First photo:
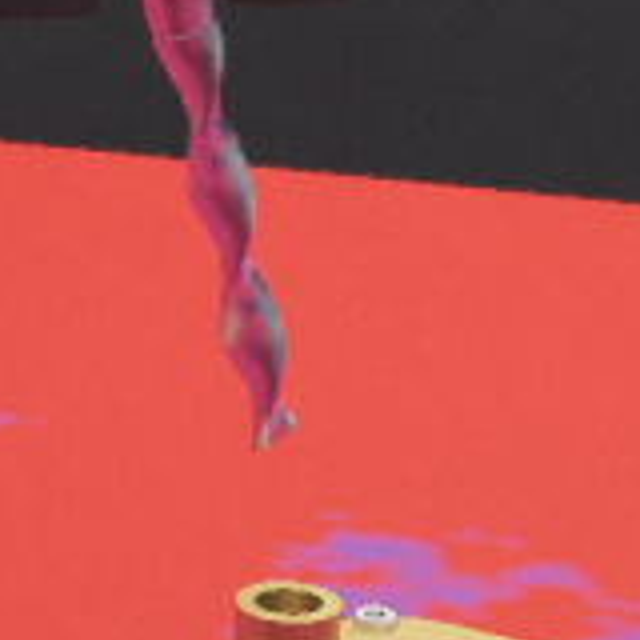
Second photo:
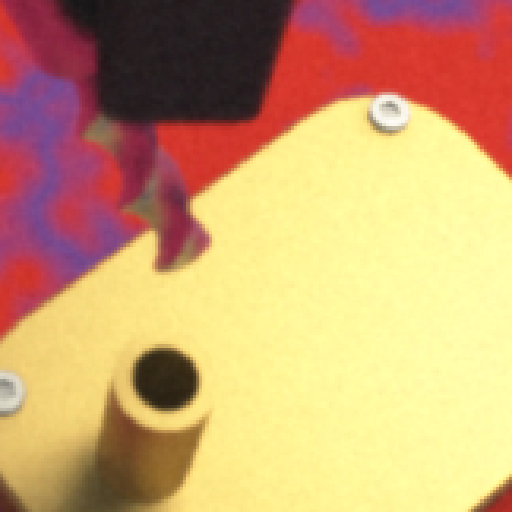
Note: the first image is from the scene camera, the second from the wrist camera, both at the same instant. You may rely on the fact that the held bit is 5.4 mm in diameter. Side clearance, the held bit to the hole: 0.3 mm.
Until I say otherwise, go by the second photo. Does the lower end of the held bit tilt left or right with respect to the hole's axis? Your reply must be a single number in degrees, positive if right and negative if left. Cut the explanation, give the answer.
14.9

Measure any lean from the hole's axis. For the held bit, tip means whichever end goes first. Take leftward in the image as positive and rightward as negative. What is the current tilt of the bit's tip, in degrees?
-14.9°

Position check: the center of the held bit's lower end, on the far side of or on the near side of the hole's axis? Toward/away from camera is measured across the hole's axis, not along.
Far side

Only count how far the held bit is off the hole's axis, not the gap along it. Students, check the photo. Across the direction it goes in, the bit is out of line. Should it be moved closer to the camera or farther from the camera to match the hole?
Closer

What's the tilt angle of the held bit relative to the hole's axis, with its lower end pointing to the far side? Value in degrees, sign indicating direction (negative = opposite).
8.9

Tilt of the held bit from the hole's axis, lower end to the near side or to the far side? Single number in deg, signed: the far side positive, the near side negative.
8.9

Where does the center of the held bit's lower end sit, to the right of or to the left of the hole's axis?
Left

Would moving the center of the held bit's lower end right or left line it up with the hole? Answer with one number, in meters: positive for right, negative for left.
0.0014
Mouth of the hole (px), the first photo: [288, 601]
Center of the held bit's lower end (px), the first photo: [272, 435]
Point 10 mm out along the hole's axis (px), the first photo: [295, 490]
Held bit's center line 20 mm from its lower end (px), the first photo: [227, 225]
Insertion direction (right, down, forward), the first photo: [-0.05, 0.93, 0.36]
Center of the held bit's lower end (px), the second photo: [181, 253]
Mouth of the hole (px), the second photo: [165, 378]
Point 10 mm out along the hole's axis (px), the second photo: [178, 333]
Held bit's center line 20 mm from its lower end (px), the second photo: [131, 155]
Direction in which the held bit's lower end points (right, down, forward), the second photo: [0.29, 0.46, 0.84]
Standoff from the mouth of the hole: 0.0128 m
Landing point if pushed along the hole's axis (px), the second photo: [165, 316]
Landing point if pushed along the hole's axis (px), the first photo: [263, 577]

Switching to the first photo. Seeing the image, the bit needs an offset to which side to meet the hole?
The right

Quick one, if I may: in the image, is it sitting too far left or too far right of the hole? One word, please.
left
